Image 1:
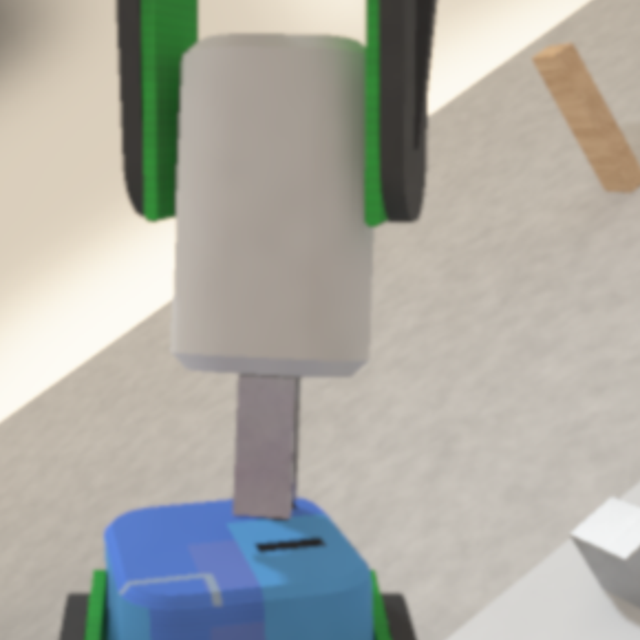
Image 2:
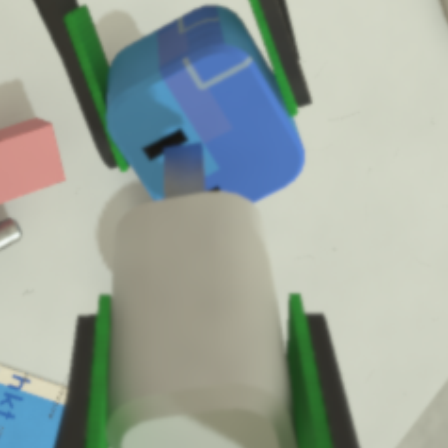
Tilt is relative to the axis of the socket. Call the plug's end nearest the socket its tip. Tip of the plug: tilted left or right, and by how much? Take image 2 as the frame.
Right by 2°
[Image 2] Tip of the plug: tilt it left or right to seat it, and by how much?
Left by 2°
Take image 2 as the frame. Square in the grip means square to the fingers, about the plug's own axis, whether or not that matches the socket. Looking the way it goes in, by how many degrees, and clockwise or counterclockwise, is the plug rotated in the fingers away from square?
It's rotated 12° counterclockwise away from square.
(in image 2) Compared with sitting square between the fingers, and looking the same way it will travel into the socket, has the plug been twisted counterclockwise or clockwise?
counterclockwise
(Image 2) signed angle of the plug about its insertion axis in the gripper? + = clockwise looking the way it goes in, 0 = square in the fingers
-12°
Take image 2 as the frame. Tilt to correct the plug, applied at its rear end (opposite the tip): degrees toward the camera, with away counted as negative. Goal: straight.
10°
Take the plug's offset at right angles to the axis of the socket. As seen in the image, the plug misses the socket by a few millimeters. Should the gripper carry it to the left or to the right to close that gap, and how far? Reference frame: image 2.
To the left, 1.1 mm
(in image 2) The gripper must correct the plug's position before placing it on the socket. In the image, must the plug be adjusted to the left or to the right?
To the left
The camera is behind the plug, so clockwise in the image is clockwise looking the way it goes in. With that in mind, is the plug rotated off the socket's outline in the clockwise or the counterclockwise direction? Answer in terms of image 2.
It's rotated off in the clockwise direction.
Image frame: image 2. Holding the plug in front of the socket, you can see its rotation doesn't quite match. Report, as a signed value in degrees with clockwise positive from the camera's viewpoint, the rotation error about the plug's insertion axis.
+17 degrees
